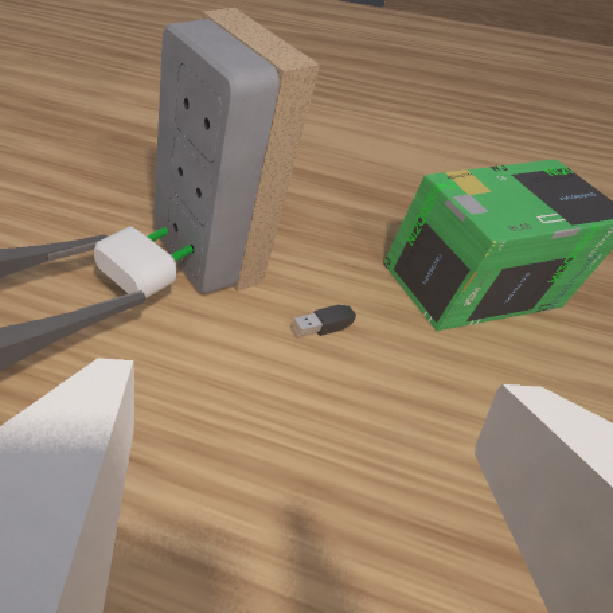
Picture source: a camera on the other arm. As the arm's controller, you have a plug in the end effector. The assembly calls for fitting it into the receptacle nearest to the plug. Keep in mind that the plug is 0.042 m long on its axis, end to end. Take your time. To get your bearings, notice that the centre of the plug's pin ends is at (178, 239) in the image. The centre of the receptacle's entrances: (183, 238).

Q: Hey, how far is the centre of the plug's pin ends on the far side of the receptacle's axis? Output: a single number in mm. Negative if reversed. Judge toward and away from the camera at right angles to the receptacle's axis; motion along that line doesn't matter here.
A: 0
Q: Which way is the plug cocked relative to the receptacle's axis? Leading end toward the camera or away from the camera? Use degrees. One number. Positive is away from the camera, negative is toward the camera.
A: +12
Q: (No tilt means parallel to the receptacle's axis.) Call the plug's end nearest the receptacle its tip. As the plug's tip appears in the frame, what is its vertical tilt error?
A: Tip tilted up
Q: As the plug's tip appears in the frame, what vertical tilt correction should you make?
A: Tip tilted down
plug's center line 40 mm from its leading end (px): (119, 270)
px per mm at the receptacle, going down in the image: 1.9
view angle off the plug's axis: 55°
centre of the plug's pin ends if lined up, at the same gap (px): (178, 239)
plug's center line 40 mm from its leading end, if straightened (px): (107, 258)
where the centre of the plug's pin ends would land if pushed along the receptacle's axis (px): (183, 237)
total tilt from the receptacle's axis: 16°
